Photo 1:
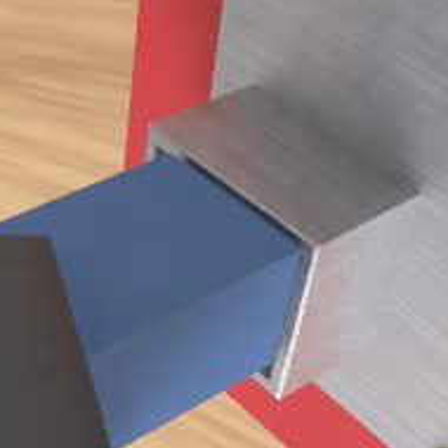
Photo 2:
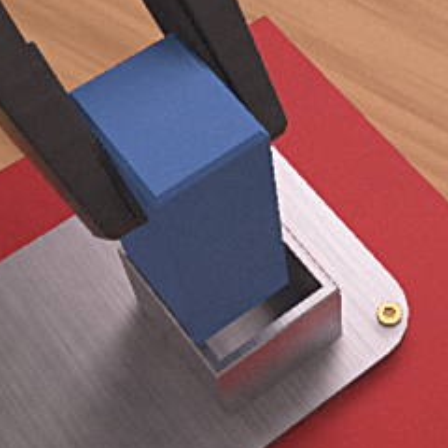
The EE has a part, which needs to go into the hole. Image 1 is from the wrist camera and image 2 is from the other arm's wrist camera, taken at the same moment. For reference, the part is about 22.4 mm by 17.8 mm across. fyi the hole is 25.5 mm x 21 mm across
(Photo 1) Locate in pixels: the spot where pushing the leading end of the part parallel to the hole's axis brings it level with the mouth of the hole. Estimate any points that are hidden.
[229, 253]
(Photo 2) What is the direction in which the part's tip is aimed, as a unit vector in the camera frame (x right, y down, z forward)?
[-0.02, 0.52, 0.85]
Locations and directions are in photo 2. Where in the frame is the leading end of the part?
[205, 268]
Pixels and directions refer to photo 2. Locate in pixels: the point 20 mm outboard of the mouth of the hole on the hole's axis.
[214, 207]
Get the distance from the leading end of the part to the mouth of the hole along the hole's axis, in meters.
0.0002 m
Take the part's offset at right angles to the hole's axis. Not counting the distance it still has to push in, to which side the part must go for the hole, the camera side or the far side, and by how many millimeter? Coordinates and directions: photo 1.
To the far side, 3.6 mm.
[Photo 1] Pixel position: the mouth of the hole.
[213, 262]
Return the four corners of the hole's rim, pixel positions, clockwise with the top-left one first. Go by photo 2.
[132, 250], [235, 184], [324, 286], [219, 360]
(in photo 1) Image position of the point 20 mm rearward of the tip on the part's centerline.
[101, 315]
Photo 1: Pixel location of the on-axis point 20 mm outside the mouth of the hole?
[89, 323]
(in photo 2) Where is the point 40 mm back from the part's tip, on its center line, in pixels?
[170, 133]
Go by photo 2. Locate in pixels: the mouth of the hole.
[227, 268]
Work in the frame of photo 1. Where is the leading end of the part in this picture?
[228, 254]
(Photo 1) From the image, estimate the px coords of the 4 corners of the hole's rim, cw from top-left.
[155, 144], [302, 251], [269, 381], [140, 271]
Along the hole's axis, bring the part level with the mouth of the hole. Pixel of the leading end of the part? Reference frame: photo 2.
[206, 268]
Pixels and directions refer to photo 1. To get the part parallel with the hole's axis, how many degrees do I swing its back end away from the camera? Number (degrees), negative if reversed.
0
